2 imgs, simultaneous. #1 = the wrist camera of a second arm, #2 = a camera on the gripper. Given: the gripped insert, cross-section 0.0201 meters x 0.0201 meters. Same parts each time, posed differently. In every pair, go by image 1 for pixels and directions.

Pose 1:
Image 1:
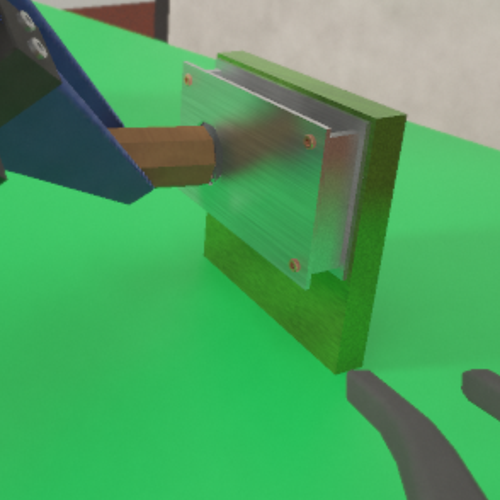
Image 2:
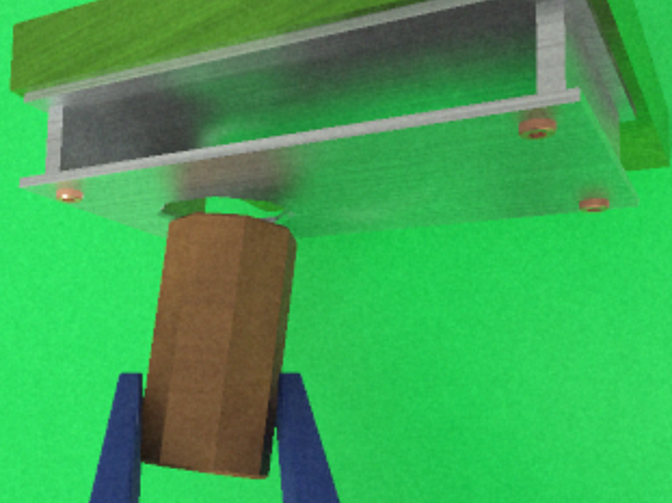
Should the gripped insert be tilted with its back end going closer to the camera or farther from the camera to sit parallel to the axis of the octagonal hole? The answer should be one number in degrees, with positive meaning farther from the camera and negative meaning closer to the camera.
-2
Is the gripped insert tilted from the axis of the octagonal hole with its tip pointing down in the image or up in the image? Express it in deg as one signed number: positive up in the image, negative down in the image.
-5
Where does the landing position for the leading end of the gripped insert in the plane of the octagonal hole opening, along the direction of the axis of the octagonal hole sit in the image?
(208, 155)
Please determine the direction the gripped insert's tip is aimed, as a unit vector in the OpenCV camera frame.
[0.94, -0.05, 0.34]

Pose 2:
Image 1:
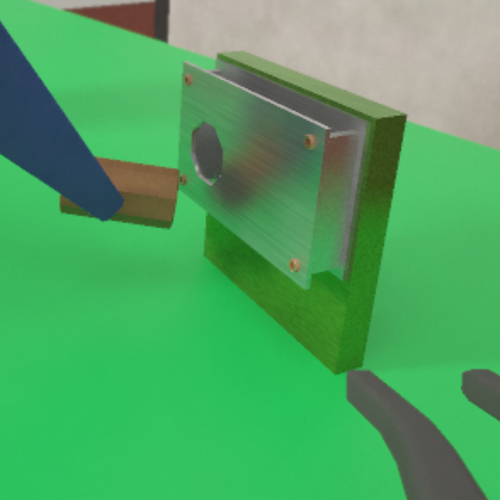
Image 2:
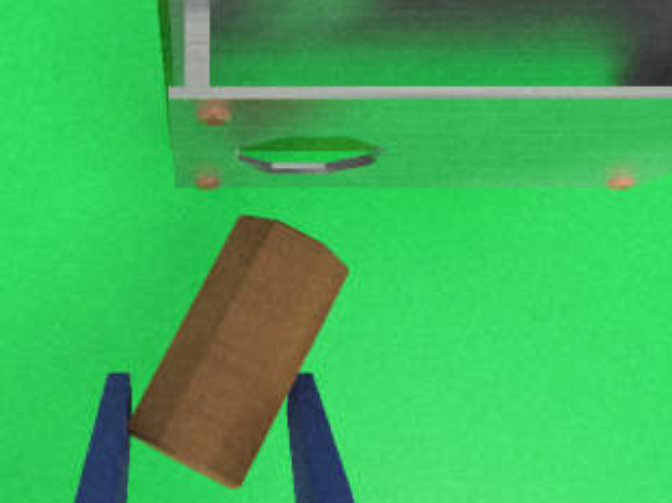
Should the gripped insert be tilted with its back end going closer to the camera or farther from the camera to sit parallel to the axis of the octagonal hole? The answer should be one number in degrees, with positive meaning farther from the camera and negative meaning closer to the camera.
-23
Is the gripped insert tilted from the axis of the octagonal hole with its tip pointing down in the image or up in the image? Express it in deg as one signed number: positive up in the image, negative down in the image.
-18
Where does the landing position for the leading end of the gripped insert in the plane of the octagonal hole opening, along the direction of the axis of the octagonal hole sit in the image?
(202, 194)
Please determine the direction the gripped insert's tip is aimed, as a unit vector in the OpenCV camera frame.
[0.99, 0.15, -0.02]

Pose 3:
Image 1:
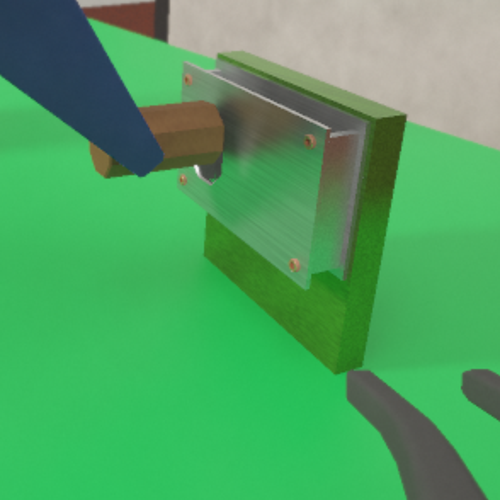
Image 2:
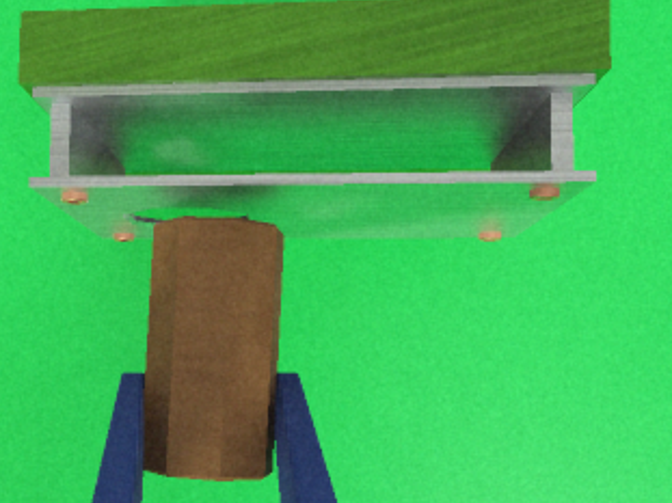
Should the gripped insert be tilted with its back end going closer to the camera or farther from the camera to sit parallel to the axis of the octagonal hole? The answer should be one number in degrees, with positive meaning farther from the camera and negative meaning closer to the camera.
-2
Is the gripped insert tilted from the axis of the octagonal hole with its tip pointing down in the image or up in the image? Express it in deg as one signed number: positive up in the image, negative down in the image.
-1
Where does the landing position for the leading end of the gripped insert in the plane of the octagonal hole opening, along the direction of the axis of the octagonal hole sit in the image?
(218, 130)
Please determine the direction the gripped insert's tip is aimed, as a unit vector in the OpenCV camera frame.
[0.93, -0.13, 0.34]
